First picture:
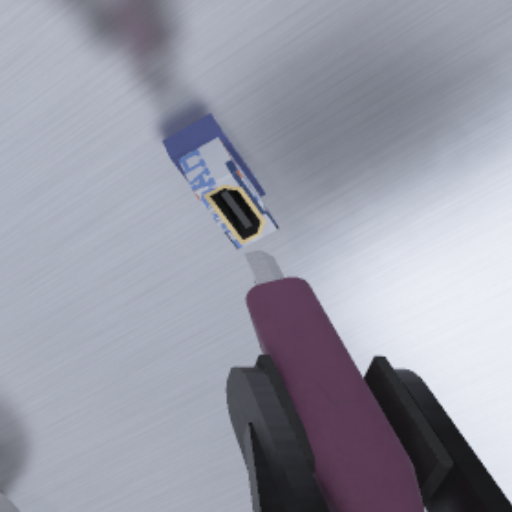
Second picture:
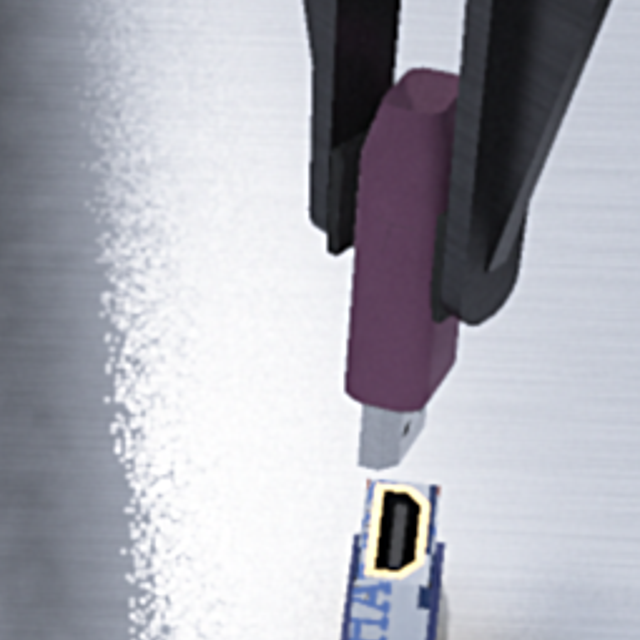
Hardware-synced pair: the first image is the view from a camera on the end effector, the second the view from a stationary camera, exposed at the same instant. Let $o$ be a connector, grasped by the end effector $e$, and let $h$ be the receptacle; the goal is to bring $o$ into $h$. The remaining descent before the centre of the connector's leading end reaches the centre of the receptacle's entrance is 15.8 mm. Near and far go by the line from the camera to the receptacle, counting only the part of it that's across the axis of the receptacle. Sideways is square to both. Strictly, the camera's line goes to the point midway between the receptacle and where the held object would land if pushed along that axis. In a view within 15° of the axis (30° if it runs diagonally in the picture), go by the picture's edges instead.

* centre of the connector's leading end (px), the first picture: (266, 281)
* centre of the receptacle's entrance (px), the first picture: (238, 212)
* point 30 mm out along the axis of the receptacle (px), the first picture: (307, 342)
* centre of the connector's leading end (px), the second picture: (394, 443)
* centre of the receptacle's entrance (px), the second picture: (398, 531)
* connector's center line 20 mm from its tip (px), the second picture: (407, 296)
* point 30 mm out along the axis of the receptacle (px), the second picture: (414, 345)
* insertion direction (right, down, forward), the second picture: [0.00, 0.70, 0.72]
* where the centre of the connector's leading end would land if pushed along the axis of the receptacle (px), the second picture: (386, 538)
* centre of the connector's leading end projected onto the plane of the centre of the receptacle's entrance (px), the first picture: (235, 220)

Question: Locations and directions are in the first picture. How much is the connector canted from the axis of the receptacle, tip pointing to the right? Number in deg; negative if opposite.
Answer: 1

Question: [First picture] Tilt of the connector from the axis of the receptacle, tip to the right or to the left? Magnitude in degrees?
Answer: 1° right

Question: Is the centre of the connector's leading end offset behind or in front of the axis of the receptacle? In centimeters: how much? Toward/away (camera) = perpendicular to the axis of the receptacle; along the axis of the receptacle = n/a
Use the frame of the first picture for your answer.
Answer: 0.16 cm behind

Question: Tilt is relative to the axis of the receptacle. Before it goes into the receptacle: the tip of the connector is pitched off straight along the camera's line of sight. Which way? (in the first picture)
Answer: Away from the lens

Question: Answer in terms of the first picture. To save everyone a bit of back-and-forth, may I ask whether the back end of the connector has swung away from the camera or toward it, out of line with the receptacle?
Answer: Toward

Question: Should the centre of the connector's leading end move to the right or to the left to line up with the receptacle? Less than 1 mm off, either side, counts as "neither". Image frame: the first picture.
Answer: right

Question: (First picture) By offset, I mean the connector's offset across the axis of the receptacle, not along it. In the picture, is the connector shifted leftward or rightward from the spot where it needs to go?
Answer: It's shifted leftward.

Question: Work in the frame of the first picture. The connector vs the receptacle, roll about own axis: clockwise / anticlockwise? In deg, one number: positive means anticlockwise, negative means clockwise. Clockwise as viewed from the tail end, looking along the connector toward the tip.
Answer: -15

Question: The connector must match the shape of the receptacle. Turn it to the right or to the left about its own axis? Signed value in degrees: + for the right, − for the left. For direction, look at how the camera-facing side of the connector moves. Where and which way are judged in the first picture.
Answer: -15

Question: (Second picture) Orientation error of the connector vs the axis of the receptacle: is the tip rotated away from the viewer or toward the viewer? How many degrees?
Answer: 10° toward

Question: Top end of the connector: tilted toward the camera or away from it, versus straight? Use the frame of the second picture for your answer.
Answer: Away
